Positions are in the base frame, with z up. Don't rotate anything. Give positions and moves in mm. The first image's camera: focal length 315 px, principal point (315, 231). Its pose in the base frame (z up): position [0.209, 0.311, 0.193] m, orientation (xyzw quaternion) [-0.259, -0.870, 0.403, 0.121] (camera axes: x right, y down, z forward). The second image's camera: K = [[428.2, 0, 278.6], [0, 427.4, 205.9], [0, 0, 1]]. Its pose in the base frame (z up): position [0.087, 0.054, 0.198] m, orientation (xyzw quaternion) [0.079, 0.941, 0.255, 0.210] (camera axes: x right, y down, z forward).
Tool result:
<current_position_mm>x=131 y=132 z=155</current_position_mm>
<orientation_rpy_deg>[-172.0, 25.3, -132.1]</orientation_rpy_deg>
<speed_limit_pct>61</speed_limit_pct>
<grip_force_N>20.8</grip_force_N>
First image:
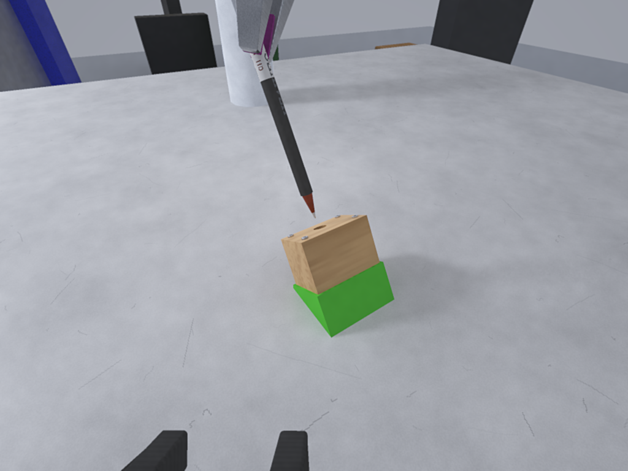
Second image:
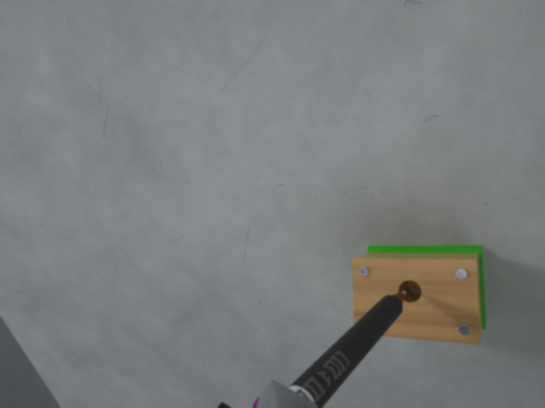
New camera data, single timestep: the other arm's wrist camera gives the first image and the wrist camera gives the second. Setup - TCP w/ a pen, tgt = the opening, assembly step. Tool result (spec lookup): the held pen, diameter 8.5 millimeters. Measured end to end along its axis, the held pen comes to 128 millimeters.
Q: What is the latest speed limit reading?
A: 61%

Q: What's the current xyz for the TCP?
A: x=131 y=132 z=155
